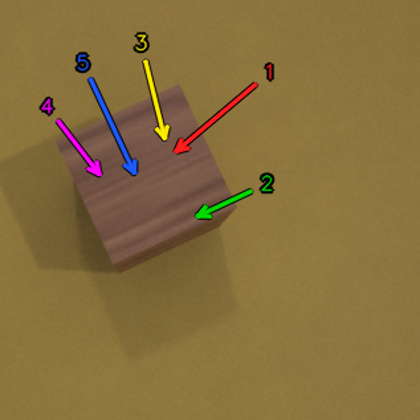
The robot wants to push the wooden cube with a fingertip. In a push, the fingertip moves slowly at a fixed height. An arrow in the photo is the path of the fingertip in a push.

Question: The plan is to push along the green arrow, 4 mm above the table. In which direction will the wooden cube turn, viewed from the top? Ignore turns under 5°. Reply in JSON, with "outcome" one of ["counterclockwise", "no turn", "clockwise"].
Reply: {"outcome": "clockwise"}
